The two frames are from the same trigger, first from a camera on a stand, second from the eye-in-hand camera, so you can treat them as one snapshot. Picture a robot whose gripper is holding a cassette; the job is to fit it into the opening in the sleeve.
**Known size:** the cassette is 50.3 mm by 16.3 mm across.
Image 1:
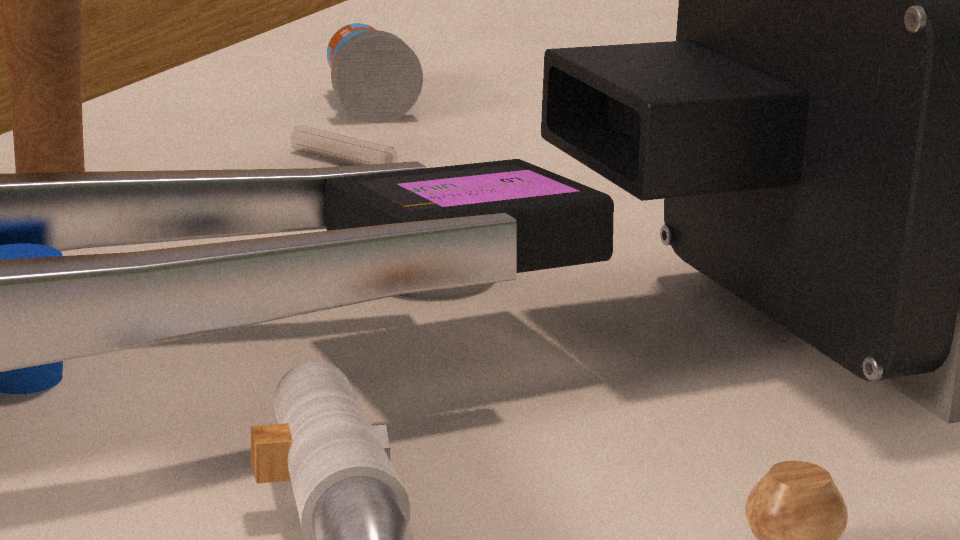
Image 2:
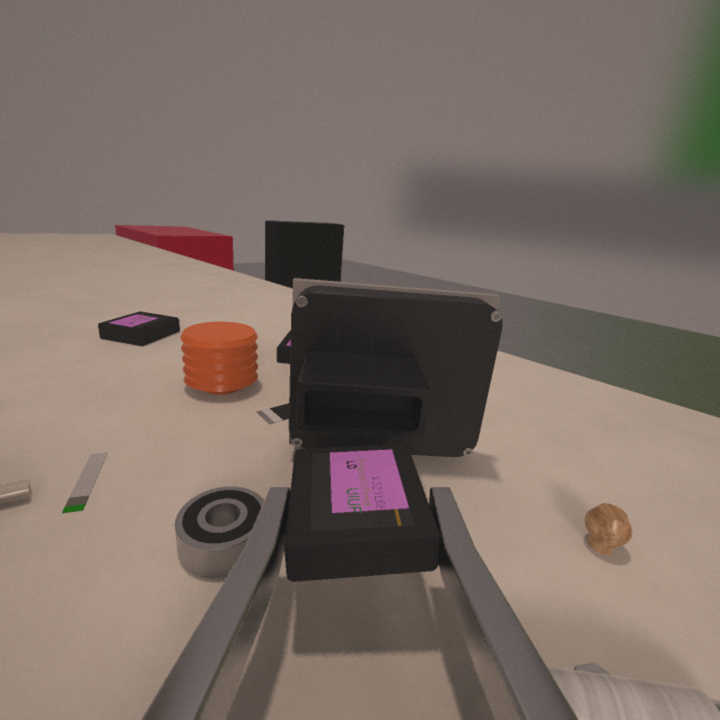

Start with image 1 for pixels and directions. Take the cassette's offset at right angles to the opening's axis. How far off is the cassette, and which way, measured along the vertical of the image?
20.6 mm toward the bottom

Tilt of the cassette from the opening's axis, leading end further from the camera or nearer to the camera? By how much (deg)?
3.8° further

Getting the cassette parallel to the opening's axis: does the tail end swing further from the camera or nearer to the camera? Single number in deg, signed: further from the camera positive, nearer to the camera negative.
3.8

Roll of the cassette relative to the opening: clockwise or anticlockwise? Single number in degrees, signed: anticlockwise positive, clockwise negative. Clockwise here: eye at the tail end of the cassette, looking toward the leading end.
4.7

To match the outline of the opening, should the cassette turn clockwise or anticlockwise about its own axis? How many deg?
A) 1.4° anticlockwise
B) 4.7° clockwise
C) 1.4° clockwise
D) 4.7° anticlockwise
B

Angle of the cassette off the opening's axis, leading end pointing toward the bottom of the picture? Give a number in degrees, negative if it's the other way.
-0.8

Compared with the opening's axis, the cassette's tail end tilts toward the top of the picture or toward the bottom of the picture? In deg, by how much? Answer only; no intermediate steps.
0.8° down

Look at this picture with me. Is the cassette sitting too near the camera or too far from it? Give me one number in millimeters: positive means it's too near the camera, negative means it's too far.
-10.0 mm

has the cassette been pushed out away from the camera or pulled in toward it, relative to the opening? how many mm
pushed out away from the camera, 10.0 mm
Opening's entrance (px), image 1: [590, 121]
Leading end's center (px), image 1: [563, 207]
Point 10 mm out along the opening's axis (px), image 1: [554, 124]
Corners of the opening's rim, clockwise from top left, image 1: [548, 63], [641, 113], [636, 184], [545, 128]
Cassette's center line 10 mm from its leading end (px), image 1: [528, 211]
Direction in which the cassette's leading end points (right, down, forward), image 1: [0.90, -0.12, 0.43]
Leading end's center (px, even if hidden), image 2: [351, 460]
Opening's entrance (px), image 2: [362, 411]
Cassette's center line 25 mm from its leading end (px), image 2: [356, 498]
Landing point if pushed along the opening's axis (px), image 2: [351, 454]
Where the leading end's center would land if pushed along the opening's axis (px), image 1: [580, 205]

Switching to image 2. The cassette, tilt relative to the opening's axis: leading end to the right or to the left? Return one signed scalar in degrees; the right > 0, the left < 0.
-3.8

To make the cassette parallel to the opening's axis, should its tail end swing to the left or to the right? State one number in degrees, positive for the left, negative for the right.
3.8

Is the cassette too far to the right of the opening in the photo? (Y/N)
N

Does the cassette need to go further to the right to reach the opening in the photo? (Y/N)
Y

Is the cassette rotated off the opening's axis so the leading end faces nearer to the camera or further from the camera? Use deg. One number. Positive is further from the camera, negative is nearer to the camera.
0.0
